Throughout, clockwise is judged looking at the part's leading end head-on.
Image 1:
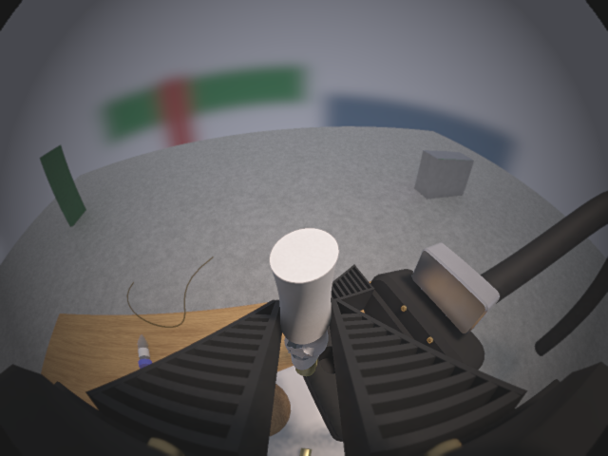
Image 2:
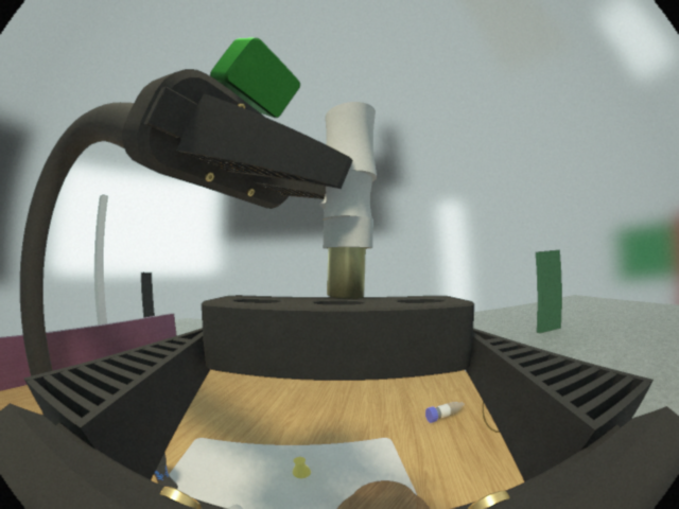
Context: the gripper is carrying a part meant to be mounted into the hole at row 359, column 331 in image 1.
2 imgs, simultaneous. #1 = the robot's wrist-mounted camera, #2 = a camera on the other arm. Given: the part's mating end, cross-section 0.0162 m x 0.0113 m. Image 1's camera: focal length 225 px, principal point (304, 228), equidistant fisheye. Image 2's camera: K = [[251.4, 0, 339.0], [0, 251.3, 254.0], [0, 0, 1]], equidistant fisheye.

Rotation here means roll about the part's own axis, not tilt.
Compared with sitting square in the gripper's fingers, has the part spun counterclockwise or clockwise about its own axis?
Counterclockwise

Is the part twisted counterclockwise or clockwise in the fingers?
Counterclockwise
